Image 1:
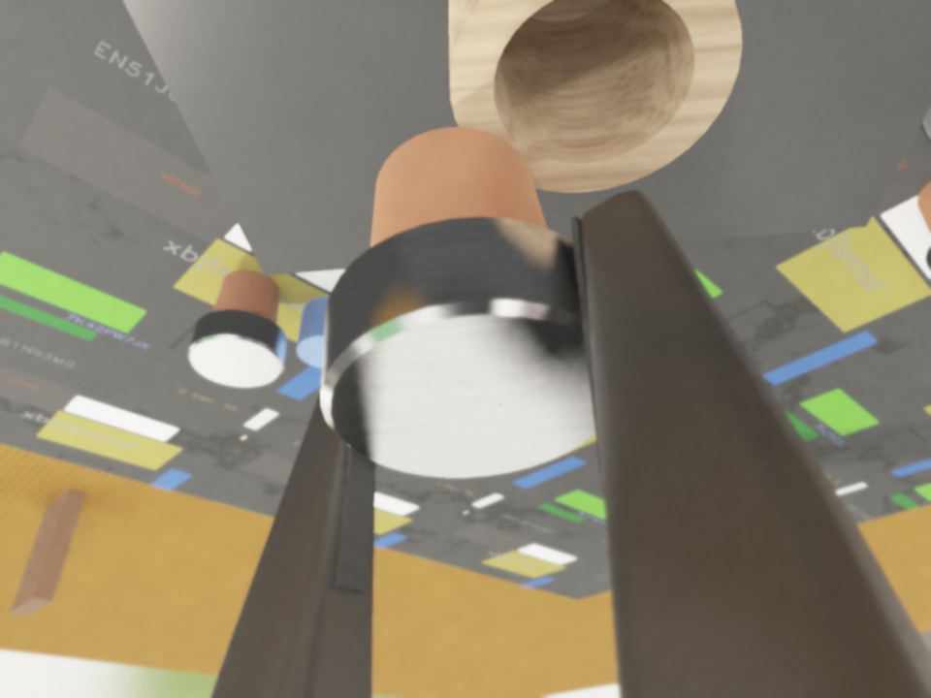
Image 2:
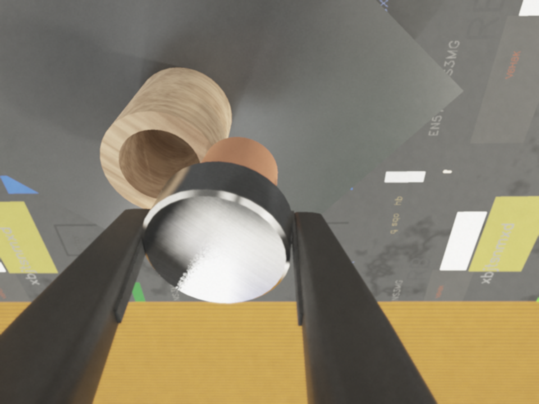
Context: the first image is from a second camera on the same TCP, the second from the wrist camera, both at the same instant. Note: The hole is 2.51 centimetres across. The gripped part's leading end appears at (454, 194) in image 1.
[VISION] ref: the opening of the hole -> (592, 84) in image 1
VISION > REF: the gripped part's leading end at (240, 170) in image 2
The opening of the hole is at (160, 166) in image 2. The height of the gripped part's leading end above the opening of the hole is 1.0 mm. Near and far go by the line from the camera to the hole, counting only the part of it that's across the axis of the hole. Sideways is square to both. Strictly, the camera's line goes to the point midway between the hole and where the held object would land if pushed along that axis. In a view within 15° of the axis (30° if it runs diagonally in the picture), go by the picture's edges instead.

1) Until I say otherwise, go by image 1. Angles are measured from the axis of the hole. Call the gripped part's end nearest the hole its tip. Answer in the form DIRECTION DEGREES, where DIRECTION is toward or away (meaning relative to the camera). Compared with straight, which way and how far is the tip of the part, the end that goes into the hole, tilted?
away 2
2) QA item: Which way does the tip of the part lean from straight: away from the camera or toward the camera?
The tip leans 2° away from the camera.
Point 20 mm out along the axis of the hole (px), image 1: (615, 194)
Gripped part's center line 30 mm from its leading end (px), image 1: (471, 359)
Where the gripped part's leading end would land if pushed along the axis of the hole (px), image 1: (454, 189)
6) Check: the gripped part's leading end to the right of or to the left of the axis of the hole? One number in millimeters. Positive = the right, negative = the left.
-19.9
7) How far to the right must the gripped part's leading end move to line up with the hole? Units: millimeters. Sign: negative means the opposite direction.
19.9
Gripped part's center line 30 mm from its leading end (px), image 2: (220, 234)
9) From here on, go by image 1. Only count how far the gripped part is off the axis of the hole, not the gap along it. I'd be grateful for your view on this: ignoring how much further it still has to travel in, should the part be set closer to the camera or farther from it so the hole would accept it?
closer
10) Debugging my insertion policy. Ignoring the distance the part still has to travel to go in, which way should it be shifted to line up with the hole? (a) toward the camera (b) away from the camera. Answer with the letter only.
a
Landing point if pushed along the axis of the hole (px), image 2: (240, 168)
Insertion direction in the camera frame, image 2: [0.02, -0.59, 0.81]
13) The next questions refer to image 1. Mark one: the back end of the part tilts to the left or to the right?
right
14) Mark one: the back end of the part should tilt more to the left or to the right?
left
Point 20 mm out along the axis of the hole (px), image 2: (141, 205)
